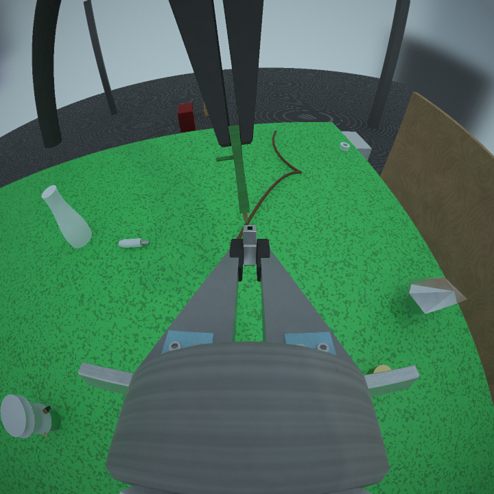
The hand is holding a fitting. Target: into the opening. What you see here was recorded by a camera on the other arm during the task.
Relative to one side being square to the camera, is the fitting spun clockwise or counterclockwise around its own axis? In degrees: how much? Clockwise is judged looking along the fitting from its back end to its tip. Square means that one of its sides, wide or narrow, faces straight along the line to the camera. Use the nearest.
Unclear from this view: somewhere between 16° clockwise and 37° counterclockwise. I'd look again from closer, or from another side.
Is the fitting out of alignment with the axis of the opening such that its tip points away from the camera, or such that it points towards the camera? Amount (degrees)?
0°
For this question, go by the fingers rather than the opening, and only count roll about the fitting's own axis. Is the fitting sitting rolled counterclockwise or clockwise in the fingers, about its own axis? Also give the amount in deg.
Can't tell exactly from this view: somewhere between 11° clockwise and 43° counterclockwise. I'd look again from closer, or from another side.
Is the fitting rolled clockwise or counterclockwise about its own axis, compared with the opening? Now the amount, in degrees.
Hard to tell from this view: somewhere between 6° clockwise and 47° counterclockwise. I'd look again from closer, or from another side.
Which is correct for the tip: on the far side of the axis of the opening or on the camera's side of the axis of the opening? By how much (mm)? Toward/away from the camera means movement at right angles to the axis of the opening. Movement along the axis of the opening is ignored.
camera's side, 2 mm
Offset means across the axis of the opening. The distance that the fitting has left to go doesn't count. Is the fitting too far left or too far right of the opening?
left
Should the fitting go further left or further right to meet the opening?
right
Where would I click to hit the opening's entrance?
(250, 227)
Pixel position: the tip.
(246, 221)
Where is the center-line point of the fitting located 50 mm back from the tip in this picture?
(235, 133)
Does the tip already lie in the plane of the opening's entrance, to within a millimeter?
no
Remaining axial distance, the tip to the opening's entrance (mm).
5 mm
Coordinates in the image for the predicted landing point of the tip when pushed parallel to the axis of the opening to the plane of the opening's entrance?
(246, 229)
